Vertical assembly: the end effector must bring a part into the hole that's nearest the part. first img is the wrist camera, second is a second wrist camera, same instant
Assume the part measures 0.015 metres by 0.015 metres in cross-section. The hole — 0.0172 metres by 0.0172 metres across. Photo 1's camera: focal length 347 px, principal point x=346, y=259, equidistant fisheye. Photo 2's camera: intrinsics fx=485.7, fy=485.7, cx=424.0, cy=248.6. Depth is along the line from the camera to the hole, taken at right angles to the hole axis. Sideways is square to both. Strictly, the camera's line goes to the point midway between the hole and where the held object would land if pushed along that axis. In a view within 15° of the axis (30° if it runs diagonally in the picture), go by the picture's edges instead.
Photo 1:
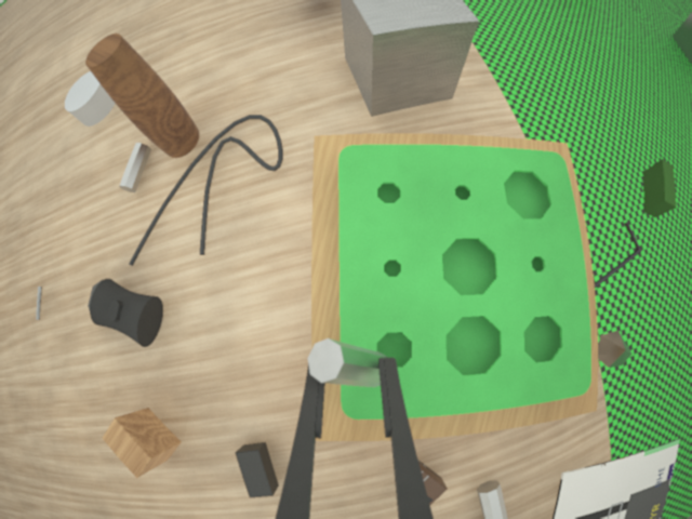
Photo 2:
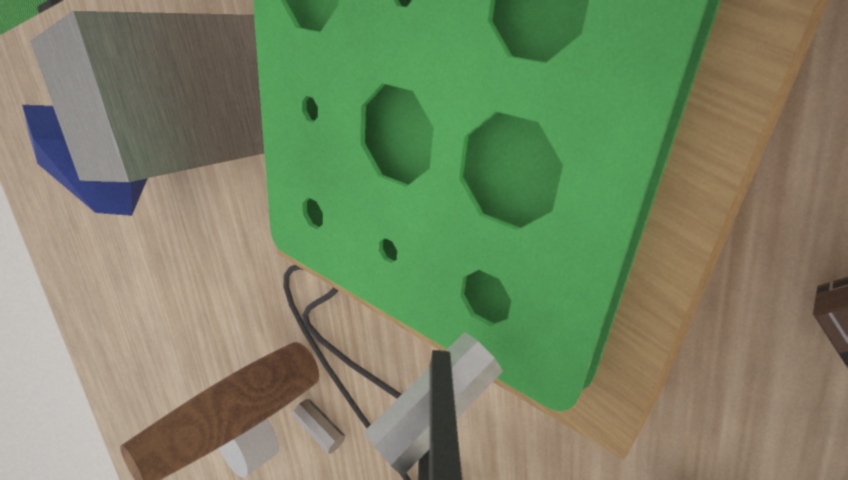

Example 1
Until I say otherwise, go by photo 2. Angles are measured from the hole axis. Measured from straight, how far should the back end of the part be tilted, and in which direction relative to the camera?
32°, toward the camera

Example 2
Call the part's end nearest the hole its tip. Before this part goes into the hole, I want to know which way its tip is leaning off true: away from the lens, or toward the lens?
Toward the lens

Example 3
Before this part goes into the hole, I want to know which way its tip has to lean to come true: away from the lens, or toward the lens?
Away from the lens

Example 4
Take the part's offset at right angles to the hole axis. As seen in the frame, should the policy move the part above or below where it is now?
Above

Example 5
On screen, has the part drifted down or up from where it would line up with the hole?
Down

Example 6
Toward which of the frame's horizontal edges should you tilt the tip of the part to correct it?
Toward the bottom edge
